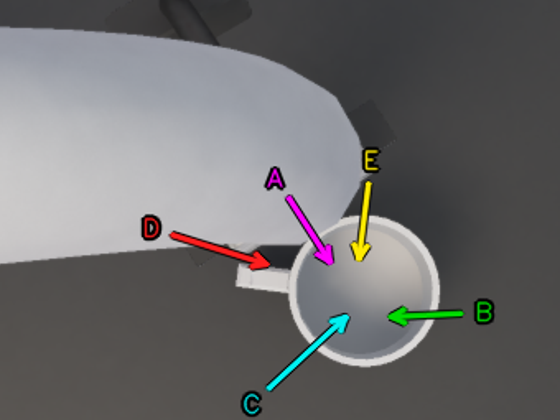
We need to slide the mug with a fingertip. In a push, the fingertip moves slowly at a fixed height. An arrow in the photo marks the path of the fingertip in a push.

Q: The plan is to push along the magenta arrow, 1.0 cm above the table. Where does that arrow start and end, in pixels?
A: From (288, 198) to (329, 261)

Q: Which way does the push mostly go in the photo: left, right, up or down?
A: down

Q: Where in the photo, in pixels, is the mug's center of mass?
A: (350, 289)

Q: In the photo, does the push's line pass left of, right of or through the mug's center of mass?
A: Through it

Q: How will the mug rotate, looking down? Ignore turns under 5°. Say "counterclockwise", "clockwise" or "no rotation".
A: no rotation
